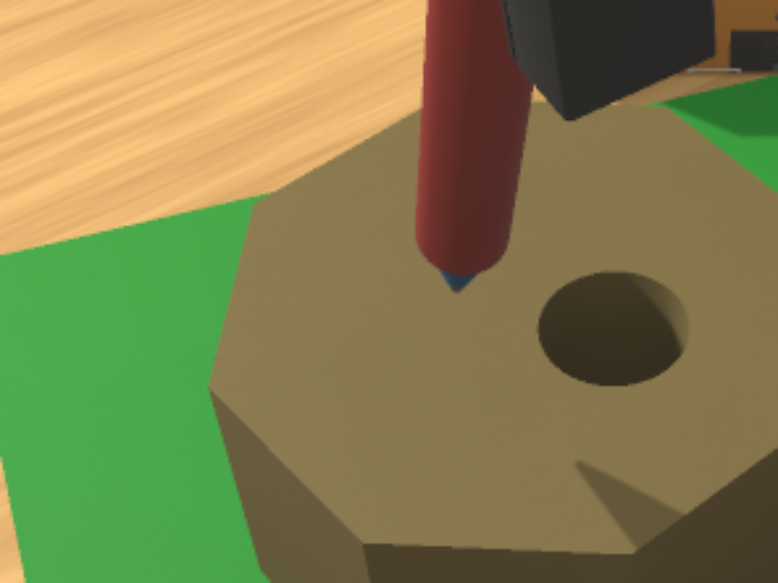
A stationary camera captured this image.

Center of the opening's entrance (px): (614, 327)
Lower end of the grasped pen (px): (456, 289)
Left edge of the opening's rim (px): (538, 332)
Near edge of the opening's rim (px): (620, 386)
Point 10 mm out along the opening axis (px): (612, 259)
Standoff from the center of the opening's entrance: 16 mm
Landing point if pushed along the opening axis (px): (469, 397)
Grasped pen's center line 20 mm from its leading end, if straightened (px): (436, 127)
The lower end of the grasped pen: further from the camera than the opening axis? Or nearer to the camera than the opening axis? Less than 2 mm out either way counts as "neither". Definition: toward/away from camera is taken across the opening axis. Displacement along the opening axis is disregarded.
Nearer
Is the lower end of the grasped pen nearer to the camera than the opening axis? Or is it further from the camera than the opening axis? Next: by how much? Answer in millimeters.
8 mm nearer
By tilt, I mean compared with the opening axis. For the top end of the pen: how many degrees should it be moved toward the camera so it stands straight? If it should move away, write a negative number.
-19°
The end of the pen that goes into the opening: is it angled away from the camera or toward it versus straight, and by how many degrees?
Away from the camera, 19°
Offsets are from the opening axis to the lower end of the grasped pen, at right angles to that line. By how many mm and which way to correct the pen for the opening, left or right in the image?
15 mm right
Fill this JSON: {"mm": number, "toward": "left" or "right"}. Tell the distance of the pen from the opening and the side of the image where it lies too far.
{"mm": 15, "toward": "left"}
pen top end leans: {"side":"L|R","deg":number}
{"side":"R","deg":6}
